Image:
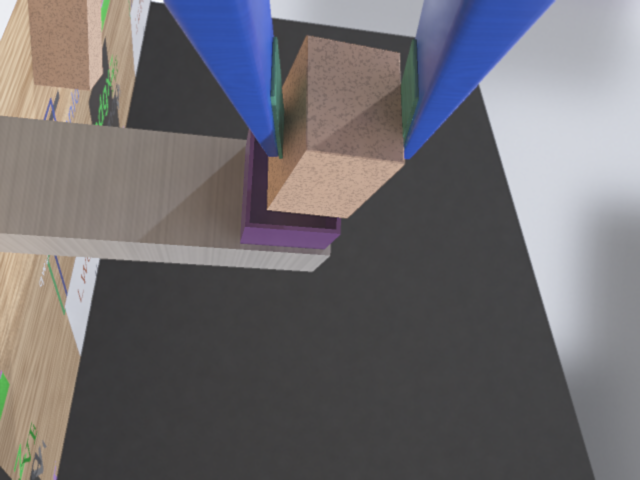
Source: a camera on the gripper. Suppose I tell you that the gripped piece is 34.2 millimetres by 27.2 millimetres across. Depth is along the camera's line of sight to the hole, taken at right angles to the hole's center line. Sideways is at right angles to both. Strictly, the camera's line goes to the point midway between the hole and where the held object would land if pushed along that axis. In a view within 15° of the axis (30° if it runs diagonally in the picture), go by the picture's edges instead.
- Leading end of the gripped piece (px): x=307, y=166
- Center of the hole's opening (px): x=295, y=175
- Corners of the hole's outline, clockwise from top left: x=255, y=121, x=339, y=130, x=336, y=229, x=249, y=223
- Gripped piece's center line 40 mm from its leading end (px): x=348, y=109
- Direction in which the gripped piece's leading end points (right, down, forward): [-0.30, 0.28, 0.91]
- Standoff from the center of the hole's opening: 13.9 mm
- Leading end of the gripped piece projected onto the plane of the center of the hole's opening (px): x=301, y=179
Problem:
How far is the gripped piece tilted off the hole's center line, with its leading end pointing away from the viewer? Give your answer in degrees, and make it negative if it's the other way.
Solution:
-7
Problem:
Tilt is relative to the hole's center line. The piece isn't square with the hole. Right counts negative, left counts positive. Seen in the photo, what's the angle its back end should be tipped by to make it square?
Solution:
4°
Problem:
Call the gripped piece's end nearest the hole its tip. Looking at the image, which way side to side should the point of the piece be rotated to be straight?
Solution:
Right
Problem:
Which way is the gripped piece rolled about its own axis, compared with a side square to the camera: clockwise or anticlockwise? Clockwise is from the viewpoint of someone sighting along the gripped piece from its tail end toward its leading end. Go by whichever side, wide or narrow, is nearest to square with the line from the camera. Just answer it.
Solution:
Anticlockwise
